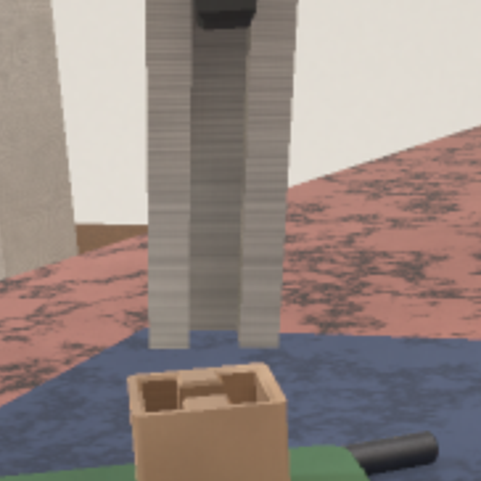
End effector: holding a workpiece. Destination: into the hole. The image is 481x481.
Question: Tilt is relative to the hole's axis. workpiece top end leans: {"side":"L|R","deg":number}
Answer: {"side":"R","deg":5}
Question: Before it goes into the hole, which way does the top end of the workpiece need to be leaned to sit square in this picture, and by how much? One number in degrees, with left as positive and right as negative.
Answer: 5°
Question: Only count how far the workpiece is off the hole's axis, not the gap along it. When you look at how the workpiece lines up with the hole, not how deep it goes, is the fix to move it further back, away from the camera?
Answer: Yes
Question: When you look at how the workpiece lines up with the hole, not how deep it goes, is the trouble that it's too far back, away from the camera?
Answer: No
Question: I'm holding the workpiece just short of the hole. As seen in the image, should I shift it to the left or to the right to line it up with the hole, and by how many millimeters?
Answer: To the left, 2.8 mm
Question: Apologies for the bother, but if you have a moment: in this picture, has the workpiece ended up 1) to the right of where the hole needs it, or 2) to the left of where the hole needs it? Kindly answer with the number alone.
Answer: 1
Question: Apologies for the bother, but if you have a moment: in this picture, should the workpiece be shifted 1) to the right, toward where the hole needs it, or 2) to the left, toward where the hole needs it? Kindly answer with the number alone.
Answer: 2
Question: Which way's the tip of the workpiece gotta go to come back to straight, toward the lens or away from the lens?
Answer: Toward
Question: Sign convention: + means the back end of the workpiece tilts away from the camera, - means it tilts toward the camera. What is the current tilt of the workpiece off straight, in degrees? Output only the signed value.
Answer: -14
